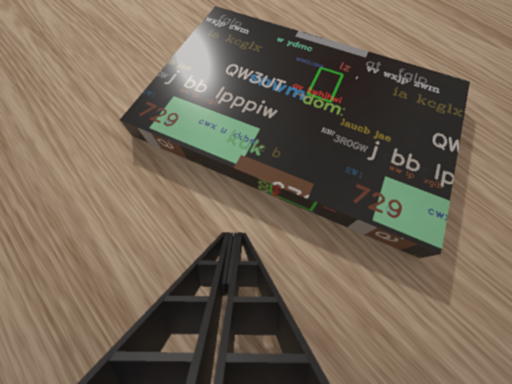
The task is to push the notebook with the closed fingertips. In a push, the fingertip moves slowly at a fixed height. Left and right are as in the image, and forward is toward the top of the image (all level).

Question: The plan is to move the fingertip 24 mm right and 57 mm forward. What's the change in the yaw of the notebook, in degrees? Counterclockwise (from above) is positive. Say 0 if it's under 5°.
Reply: 0

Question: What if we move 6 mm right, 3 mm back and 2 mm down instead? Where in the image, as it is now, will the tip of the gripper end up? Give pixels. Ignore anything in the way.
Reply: [248, 245]
